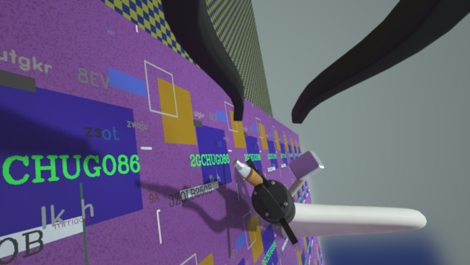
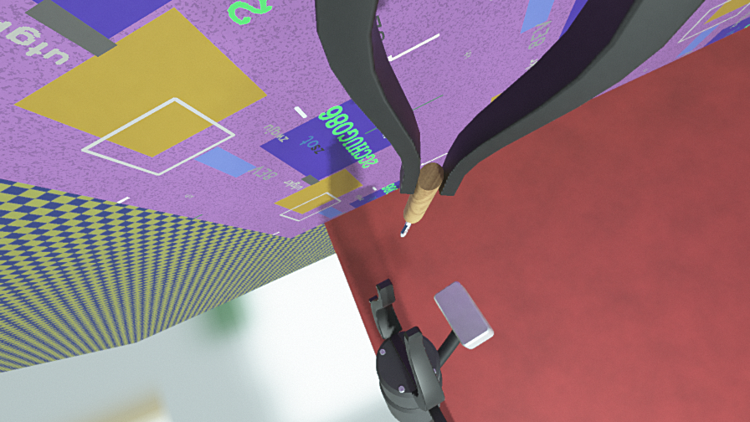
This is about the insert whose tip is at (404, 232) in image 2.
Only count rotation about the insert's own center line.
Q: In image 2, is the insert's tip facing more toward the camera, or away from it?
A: away

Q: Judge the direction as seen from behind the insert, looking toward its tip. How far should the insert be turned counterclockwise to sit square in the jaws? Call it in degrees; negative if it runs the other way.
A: +29

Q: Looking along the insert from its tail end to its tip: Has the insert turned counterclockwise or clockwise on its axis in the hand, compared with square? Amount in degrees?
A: clockwise, 29°
